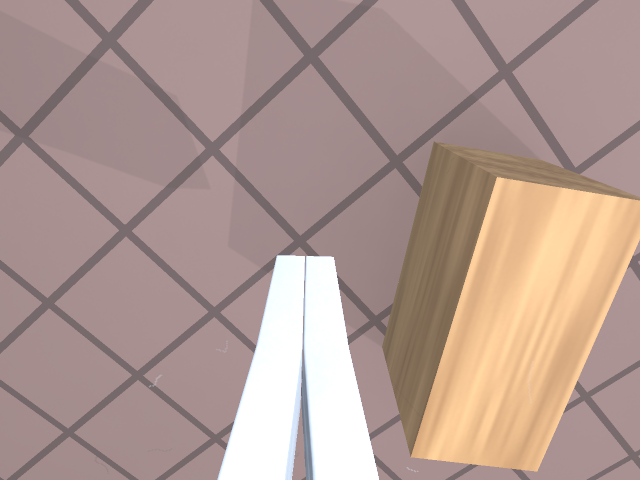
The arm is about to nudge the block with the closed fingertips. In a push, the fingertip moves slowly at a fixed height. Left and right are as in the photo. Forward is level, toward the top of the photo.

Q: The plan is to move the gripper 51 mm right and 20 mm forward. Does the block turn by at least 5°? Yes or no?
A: Yes
